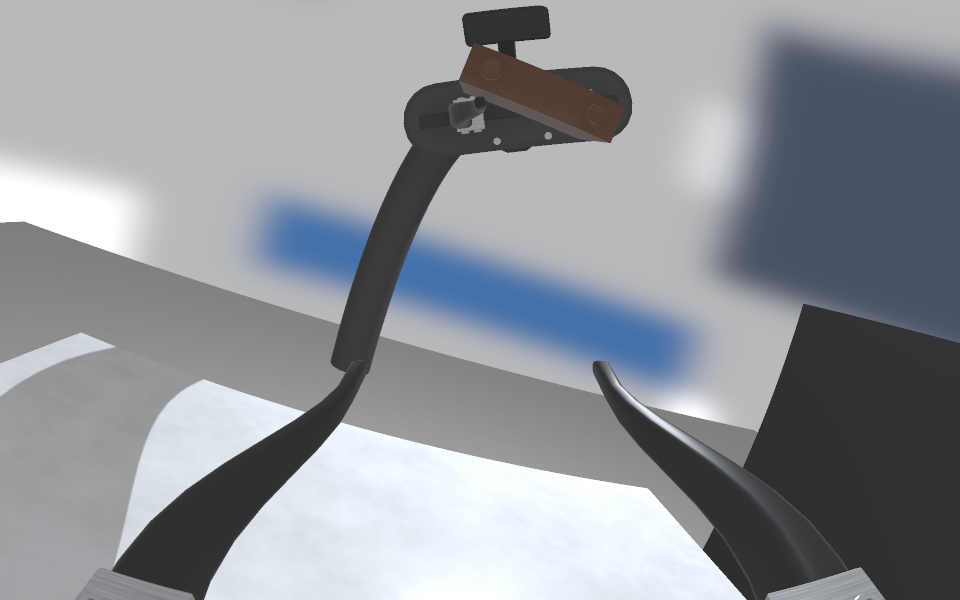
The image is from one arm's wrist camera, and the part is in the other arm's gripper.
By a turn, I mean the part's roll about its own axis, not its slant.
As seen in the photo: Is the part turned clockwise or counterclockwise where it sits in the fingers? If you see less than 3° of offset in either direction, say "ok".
clockwise
